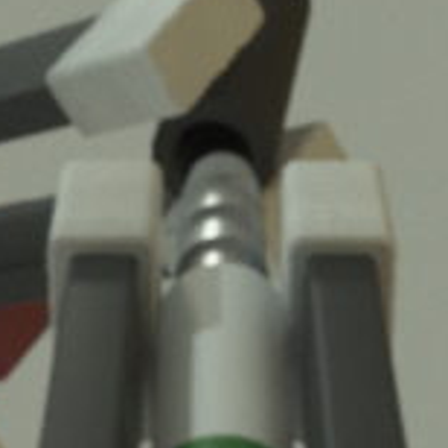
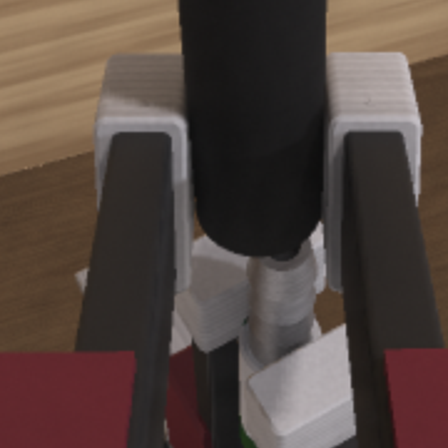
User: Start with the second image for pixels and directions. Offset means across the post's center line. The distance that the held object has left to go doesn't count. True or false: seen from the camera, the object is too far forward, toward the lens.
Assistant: True
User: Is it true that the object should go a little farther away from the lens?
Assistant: Yes
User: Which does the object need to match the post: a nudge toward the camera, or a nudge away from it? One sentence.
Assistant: It needs a nudge away from the camera.
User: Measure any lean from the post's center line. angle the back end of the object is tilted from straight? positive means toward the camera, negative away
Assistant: -8°
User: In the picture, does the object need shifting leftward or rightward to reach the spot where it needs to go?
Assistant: It needs shifting rightward.
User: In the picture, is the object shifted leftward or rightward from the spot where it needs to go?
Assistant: It's shifted leftward.
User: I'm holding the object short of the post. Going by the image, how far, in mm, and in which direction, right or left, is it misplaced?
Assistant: 3 mm, left
